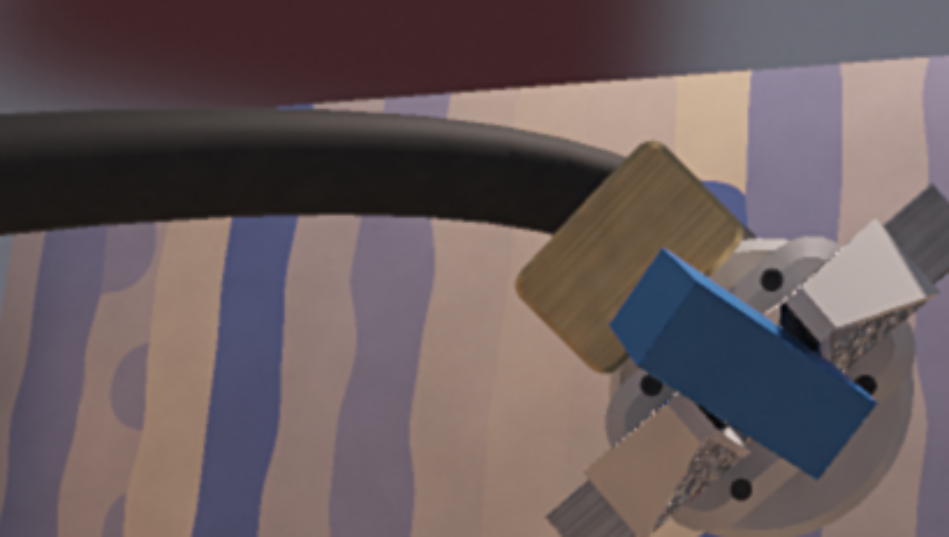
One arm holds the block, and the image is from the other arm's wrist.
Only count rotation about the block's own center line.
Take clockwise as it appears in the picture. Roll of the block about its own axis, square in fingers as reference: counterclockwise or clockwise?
counterclockwise
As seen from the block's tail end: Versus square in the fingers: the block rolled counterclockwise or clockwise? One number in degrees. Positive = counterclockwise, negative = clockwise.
-14.6
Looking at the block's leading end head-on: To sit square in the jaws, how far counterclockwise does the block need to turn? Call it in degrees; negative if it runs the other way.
-14.6
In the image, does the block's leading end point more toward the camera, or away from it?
toward
